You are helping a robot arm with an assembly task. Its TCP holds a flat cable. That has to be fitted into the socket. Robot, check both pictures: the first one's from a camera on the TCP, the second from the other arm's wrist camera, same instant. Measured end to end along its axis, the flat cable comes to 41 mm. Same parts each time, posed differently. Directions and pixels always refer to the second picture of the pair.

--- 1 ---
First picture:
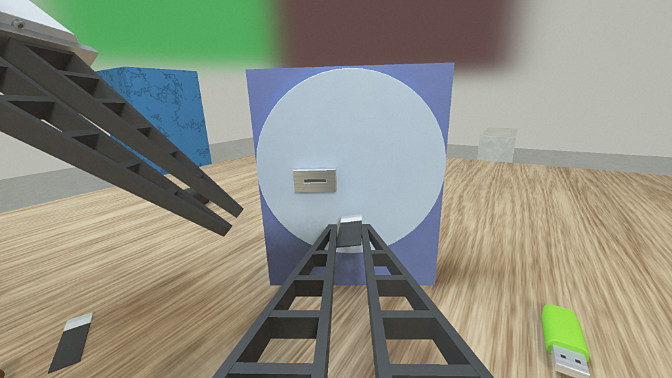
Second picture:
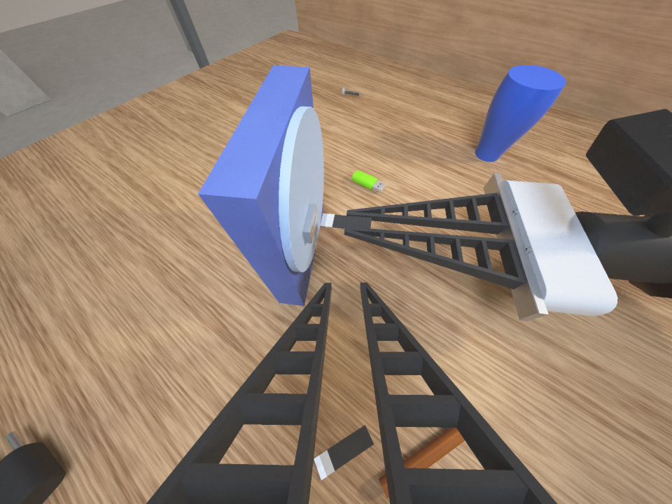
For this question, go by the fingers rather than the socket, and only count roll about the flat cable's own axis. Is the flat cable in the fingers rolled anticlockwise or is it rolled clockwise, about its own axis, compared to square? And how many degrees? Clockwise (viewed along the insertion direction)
7° anticlockwise
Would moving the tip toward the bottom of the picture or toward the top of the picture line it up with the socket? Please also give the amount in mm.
3.5 mm down
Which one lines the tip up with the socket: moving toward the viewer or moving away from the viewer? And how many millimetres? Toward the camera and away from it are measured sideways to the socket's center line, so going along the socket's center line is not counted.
30.3 mm toward
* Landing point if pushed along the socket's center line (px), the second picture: [321, 219]

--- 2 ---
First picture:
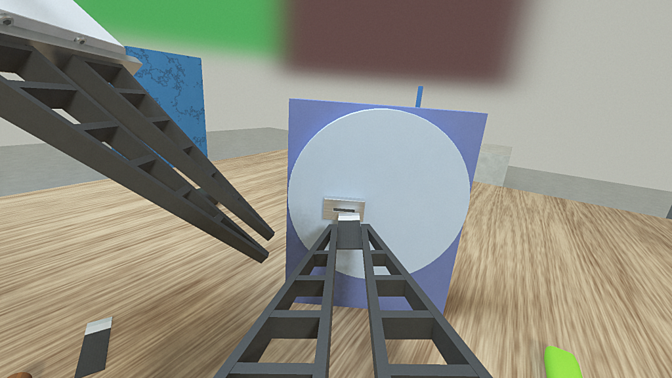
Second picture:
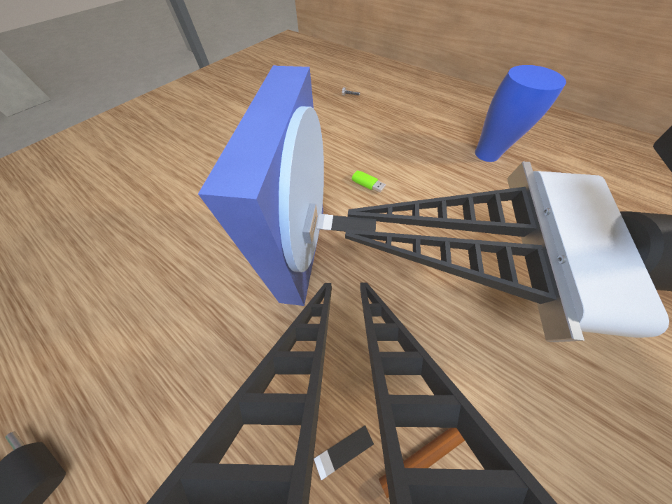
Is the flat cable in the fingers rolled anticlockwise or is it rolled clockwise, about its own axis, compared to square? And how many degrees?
0°
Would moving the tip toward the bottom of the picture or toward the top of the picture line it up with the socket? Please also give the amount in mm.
1.9 mm down
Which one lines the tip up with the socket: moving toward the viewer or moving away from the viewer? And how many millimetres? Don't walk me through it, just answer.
2.6 mm toward
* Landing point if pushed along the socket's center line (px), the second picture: [315, 221]

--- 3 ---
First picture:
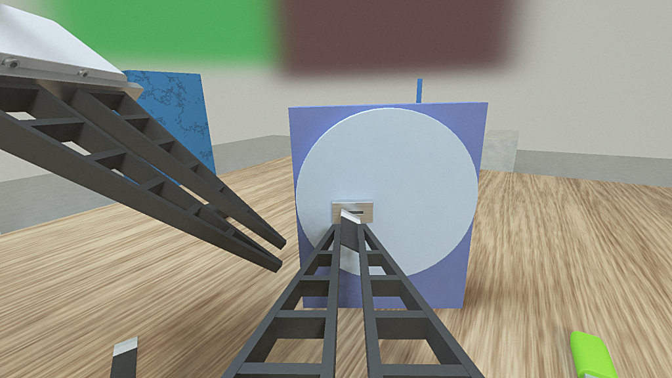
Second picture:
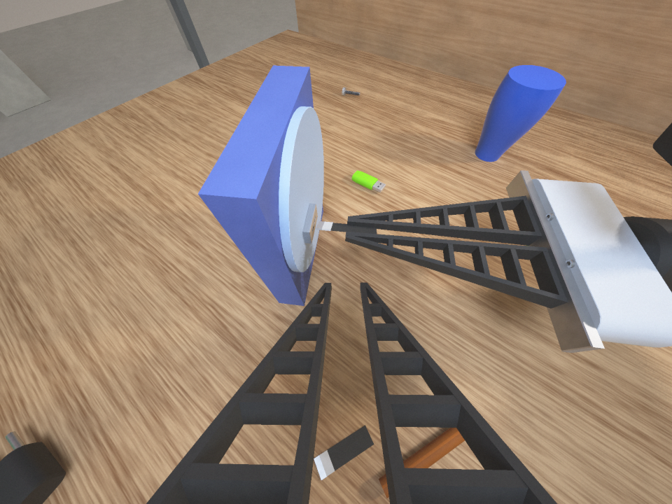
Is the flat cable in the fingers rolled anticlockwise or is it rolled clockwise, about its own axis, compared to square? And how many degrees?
29° clockwise
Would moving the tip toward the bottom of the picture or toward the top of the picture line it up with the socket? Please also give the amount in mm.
0.8 mm up
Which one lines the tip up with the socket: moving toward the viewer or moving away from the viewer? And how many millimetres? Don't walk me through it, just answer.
1.3 mm away
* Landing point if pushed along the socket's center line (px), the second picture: [313, 224]
